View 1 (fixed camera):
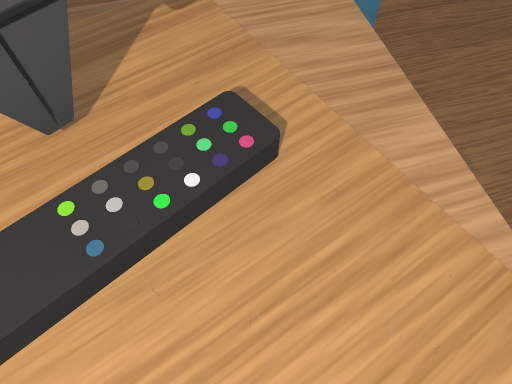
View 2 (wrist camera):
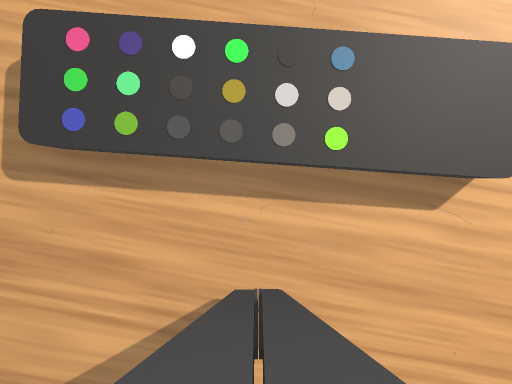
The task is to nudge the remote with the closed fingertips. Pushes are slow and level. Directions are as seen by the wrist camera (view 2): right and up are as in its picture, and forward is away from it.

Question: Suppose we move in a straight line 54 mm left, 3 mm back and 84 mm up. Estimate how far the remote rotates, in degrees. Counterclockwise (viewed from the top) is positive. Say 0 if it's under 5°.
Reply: -23
